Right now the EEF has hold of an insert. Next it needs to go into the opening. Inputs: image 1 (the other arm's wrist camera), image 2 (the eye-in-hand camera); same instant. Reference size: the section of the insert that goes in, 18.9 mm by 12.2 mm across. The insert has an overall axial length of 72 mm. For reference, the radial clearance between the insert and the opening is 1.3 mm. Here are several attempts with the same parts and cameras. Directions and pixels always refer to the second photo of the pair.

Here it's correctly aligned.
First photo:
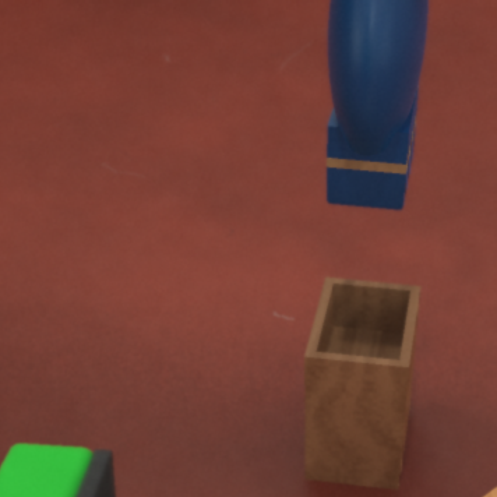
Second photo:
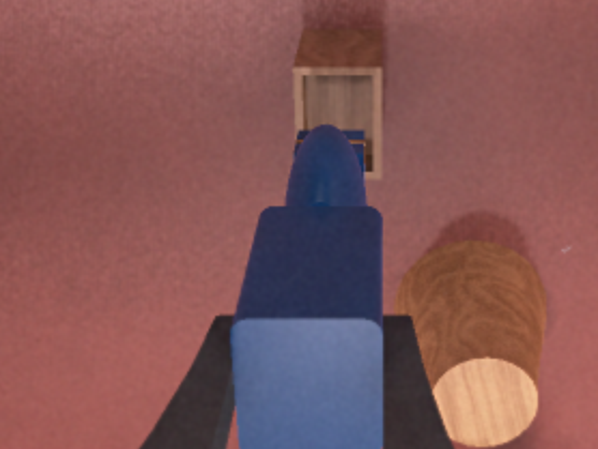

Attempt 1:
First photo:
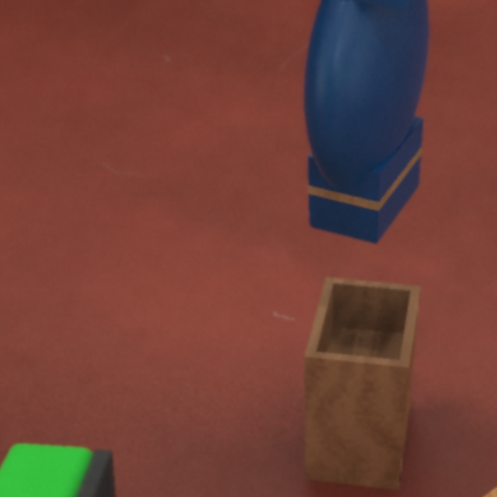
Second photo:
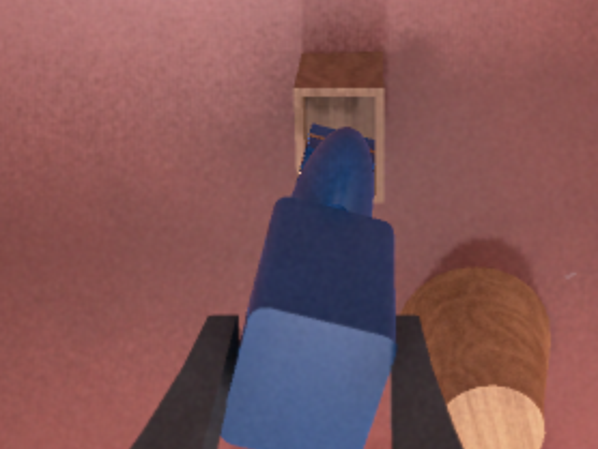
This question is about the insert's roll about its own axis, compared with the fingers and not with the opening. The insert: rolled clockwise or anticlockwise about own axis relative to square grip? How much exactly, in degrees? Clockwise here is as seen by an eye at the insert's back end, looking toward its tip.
clockwise, 16 degrees
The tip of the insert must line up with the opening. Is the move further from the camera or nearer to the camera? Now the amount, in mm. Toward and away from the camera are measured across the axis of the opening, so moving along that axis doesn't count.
further, 2 mm
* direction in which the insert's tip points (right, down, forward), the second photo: [0.00, -0.46, 0.89]
